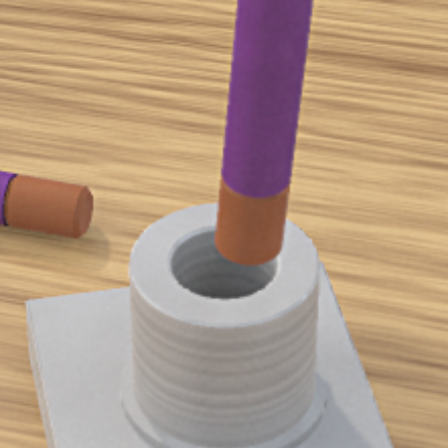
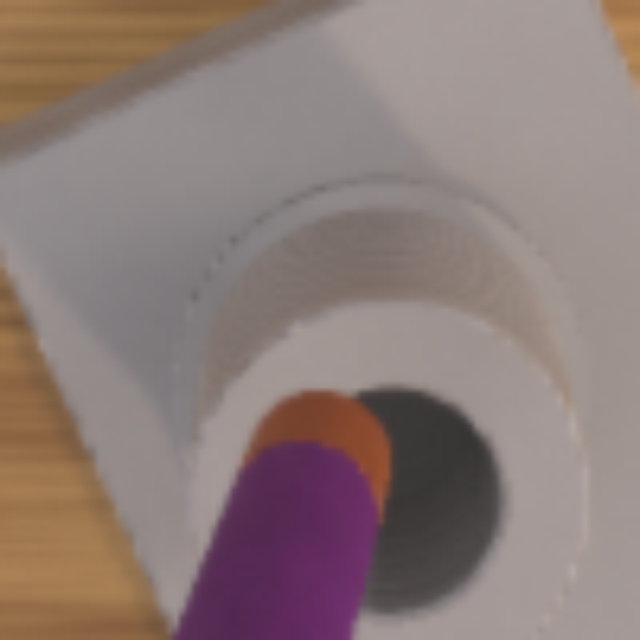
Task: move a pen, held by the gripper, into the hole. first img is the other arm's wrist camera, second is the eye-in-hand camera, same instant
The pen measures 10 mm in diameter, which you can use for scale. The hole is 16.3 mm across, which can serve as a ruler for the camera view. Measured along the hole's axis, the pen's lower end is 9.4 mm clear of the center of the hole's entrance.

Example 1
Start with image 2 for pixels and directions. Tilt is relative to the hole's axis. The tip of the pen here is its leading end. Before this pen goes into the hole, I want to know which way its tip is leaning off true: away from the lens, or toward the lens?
Away from the lens
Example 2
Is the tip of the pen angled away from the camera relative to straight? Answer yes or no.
yes
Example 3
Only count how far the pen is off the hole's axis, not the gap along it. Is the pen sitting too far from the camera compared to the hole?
No
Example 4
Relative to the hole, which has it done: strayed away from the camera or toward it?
toward
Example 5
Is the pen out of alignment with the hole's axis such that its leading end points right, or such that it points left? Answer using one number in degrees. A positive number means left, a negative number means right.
-5
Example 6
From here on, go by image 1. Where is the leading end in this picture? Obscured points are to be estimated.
(248, 245)
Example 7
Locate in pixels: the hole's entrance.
(224, 261)
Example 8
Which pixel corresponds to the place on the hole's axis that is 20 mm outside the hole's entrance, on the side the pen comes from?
(224, 159)
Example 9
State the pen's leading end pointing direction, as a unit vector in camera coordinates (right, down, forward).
[0.00, 0.72, 0.69]
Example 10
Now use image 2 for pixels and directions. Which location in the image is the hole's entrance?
(388, 503)
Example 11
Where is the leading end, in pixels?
(319, 459)
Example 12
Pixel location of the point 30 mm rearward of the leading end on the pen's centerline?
(280, 587)
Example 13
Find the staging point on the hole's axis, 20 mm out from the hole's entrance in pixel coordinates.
(394, 605)
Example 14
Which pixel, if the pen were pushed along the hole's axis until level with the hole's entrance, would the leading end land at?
(319, 417)
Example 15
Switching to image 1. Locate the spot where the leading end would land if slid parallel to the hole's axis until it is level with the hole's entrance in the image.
(247, 292)
